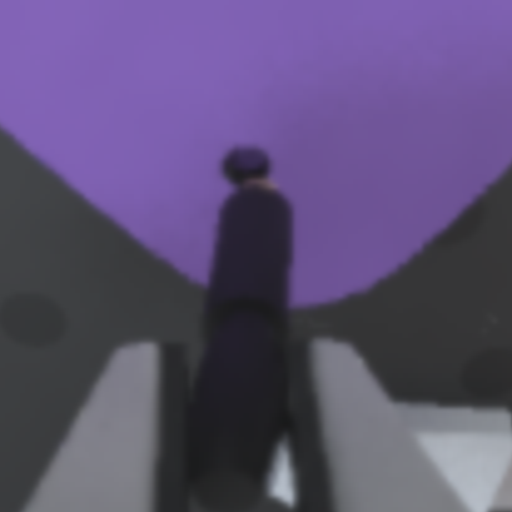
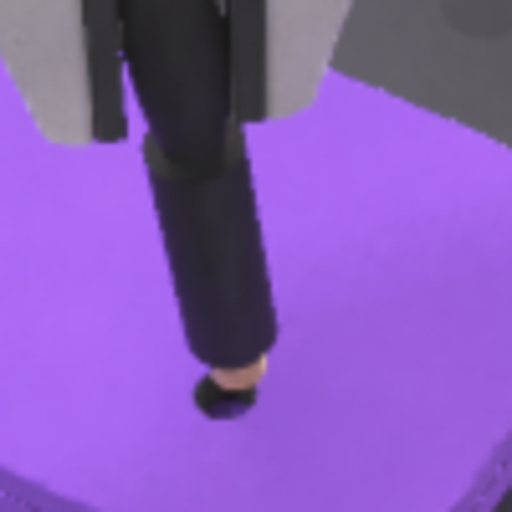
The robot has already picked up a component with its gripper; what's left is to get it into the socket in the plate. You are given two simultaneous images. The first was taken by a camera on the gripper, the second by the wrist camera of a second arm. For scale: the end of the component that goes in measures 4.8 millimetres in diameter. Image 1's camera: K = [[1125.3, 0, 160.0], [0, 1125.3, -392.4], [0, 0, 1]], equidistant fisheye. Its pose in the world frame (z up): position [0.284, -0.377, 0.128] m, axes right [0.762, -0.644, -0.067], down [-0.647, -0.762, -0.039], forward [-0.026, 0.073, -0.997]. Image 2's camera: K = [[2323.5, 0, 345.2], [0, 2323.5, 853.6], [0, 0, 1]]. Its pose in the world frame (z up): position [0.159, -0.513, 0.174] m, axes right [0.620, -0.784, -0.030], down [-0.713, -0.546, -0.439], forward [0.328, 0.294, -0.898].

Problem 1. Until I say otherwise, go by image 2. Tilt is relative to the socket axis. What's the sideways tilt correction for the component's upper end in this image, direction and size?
Right, 3°

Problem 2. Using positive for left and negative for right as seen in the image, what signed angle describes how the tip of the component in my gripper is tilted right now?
-3°

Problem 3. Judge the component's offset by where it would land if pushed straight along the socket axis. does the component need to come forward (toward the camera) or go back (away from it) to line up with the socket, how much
back, 1 mm

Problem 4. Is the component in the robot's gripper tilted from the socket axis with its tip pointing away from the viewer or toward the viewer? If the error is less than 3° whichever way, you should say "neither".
neither
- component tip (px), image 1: (258,195)
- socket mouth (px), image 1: (246,167)
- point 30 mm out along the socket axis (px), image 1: (246,308)
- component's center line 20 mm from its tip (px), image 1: (249,289)
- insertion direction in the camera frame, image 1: [0.07, 0.04, 1.00]
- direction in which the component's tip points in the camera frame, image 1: [0.12, 0.04, 0.99]
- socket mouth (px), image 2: (225,393)
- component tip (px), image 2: (238,368)
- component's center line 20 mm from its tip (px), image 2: (206,209)
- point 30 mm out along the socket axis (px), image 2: (194,149)
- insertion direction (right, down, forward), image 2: [0.03, 0.44, 0.90]
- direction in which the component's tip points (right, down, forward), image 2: [0.08, 0.43, 0.90]
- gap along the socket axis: 5 mm
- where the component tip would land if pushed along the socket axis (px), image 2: (242,402)
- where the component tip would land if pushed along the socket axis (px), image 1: (257,177)

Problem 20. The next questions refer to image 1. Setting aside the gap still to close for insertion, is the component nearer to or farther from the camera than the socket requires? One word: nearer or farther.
farther

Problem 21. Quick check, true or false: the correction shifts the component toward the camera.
True
